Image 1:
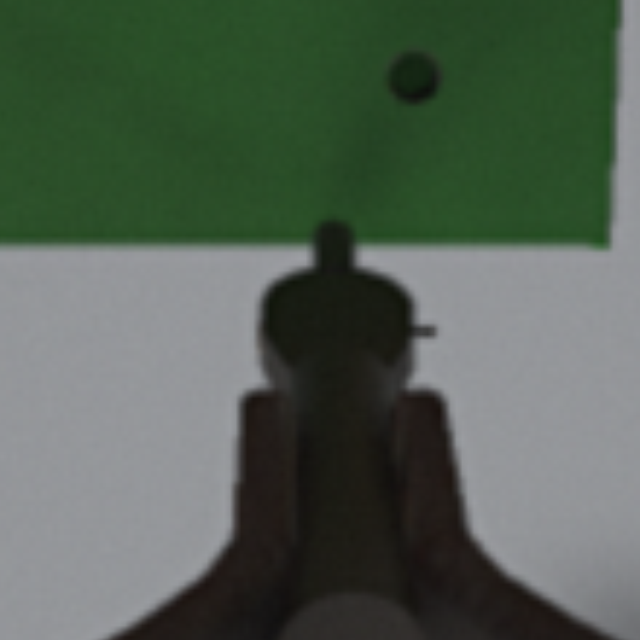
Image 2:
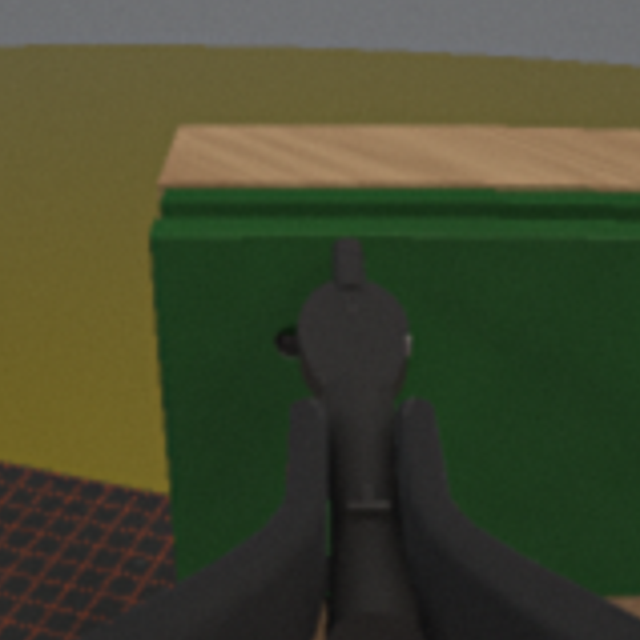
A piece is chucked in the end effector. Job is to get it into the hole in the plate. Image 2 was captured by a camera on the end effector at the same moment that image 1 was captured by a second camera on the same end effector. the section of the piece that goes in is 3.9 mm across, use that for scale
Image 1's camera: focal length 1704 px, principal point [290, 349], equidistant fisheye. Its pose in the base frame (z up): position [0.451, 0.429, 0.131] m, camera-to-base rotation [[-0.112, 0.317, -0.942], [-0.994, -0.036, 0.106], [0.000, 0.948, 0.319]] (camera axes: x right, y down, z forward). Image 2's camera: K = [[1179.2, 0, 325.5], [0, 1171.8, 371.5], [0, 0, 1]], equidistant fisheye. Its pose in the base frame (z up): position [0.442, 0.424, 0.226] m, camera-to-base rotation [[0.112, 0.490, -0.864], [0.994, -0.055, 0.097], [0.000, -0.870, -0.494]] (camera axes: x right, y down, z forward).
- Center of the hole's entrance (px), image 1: [414, 77]
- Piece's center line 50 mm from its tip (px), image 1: [344, 479]
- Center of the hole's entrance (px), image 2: [292, 341]
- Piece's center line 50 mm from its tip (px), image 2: [363, 483]
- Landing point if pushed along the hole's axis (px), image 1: [332, 233]
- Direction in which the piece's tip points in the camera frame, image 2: [-0.01, -0.48, 0.88]
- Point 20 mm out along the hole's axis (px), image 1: [433, 122]
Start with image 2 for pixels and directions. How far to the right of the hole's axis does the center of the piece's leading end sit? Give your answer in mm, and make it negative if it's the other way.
6.6
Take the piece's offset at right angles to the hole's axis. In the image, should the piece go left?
Yes
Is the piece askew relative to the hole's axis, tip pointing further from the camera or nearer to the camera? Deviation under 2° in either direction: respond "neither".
neither
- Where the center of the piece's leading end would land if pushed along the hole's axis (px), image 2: [346, 243]
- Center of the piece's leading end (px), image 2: [347, 251]
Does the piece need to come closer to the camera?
No.
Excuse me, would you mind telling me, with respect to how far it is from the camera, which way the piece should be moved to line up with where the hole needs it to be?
Farther from the camera
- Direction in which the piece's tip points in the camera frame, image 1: [0.01, -0.33, 0.94]
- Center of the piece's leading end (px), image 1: [333, 240]
